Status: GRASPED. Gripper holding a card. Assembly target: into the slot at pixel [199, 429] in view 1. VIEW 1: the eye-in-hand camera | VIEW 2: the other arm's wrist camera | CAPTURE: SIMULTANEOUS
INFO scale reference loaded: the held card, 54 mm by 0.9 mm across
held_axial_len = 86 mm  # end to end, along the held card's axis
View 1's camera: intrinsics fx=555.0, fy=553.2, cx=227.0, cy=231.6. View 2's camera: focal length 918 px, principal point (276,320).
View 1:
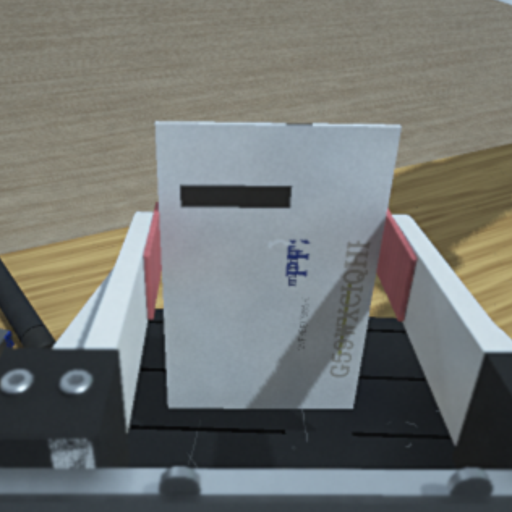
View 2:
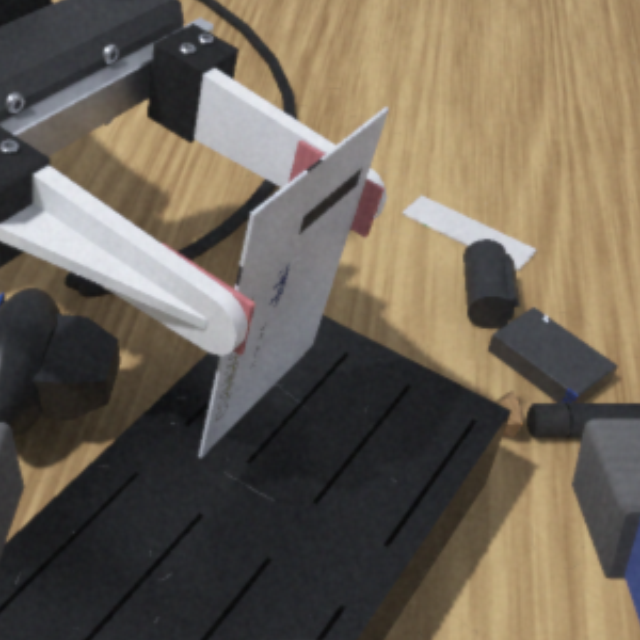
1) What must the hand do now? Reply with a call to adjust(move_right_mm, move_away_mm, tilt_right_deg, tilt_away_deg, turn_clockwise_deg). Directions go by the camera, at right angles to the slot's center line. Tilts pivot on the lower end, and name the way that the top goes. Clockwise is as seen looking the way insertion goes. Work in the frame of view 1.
adjust(-17.8, 2.1, 3, -8, 0)
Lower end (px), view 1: (260,407)
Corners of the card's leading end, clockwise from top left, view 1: (173,406), (347,407), (347,409), (173,408)
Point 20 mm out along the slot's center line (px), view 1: (201,389)
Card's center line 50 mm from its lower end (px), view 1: (269,263)
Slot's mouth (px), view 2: (300,404)
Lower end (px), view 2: (259,397)
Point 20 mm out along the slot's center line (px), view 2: (305,360)
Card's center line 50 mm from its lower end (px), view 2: (293,273)
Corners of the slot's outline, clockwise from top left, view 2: (344,353), (348,355), (251,462), (247,460)
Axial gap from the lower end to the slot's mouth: 17.2 mm
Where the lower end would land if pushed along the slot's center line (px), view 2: (257,435)
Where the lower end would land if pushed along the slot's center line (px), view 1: (255,441)
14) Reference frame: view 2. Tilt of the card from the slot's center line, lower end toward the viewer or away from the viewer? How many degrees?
Away, 2°
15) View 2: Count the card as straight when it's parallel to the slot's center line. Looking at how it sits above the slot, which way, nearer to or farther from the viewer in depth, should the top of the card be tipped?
Away from the viewer
